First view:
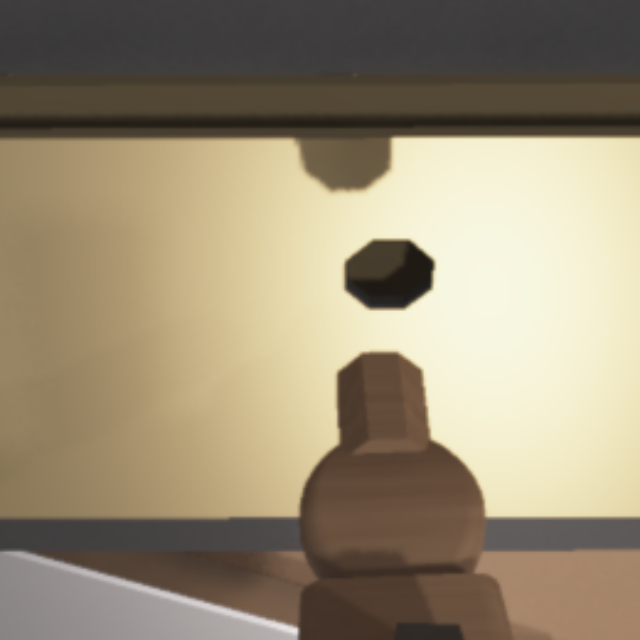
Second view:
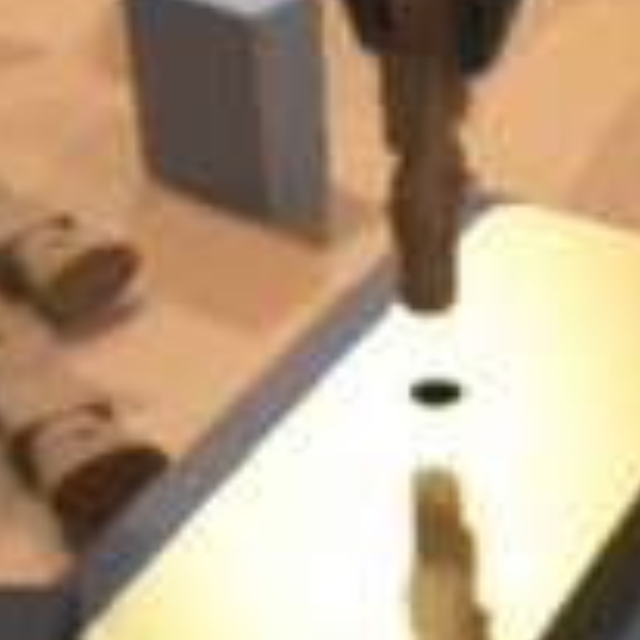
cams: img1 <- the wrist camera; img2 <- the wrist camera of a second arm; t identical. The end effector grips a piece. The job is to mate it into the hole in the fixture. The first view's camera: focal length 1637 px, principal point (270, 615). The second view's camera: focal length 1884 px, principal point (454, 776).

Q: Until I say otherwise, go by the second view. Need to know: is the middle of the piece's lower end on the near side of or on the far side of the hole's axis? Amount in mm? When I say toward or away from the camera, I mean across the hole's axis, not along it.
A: 1.2 mm to the near side
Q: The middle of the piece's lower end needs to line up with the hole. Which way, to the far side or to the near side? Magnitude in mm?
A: 1.2 mm to the far side
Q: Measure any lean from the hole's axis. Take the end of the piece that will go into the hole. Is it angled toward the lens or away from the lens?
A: Toward the lens
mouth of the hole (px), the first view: (389, 275)
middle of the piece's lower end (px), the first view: (378, 381)
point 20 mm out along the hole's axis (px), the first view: (398, 425)
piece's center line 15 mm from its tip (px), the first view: (390, 505)
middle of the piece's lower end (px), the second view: (427, 305)
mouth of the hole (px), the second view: (436, 392)
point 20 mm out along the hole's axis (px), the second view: (435, 268)
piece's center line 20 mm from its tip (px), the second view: (427, 168)
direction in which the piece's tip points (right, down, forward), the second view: [-0.01, 0.72, 0.69]
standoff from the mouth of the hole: 15.0 mm
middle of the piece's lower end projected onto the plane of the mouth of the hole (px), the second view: (428, 397)
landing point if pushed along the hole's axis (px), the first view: (372, 271)
